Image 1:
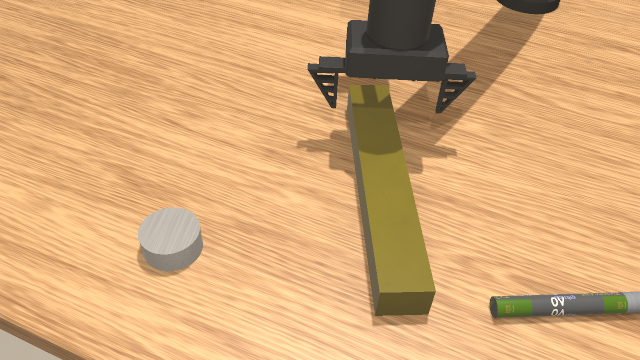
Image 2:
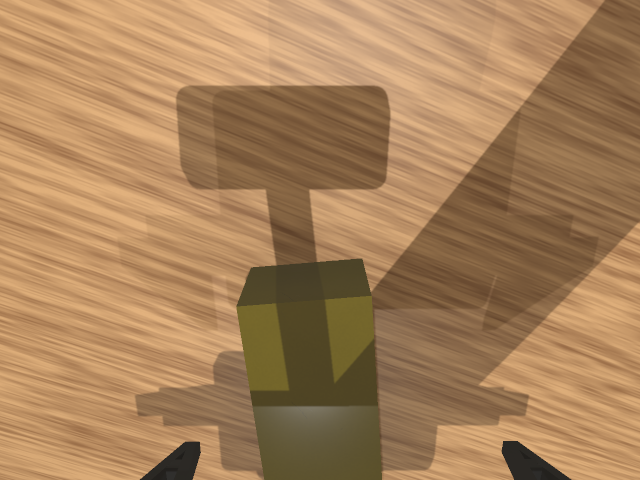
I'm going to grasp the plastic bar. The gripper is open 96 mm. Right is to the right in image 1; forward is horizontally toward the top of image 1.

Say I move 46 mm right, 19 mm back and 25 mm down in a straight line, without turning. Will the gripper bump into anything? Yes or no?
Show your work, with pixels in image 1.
Path of the gripper's tip: (385, 109) to (431, 143)
Height above the table: 38 mm to 12 mm
After 22 mm, a finger hits the plastic bar at (354, 116).
Answer: Yes
